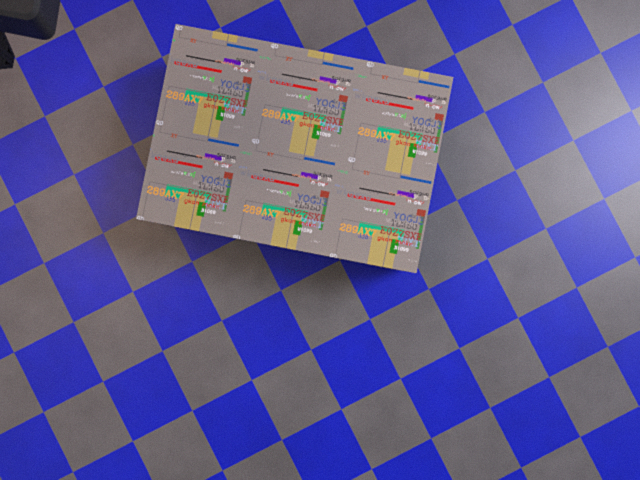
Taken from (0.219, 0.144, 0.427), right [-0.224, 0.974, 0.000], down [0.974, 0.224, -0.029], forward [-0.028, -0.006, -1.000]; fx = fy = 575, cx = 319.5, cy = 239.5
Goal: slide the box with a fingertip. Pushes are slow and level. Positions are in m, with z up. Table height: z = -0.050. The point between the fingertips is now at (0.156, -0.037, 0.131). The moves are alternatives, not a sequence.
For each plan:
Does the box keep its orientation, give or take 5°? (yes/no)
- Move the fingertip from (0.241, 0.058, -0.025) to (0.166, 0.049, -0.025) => no
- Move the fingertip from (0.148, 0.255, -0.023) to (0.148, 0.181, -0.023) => yes
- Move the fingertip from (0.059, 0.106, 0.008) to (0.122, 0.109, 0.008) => yes
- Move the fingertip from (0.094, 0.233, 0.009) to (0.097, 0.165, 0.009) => no
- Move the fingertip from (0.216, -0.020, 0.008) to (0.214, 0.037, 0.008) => no
